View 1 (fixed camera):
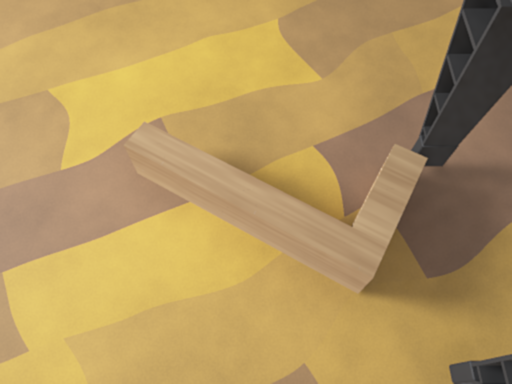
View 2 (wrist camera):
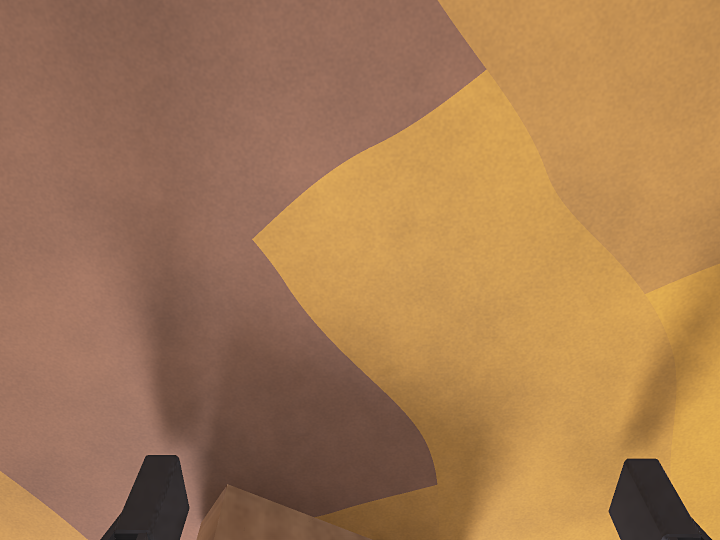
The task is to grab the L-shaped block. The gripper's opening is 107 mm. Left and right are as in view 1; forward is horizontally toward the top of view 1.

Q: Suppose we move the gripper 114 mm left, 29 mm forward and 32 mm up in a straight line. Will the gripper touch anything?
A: No.
